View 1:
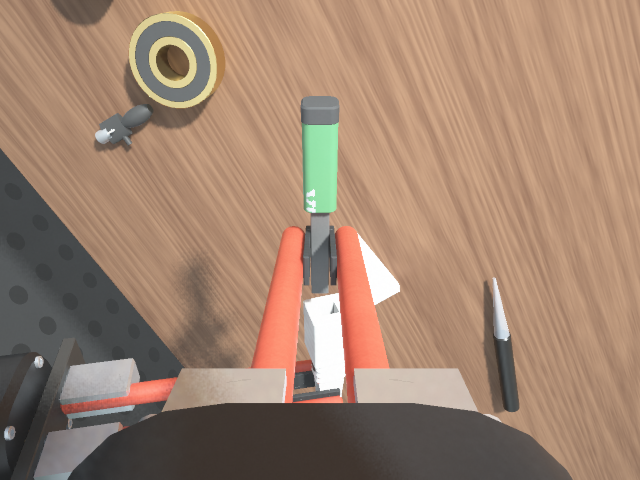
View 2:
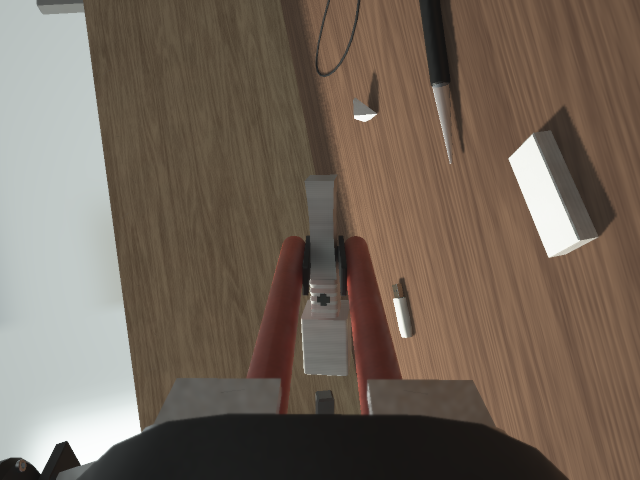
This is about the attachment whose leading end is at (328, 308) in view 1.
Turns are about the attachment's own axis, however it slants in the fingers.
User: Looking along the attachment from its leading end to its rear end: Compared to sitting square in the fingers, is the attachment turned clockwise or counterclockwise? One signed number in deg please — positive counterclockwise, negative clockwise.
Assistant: +7

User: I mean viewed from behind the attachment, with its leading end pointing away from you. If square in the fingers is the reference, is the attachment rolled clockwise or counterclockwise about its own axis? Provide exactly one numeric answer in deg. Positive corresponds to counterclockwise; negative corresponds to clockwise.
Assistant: -7
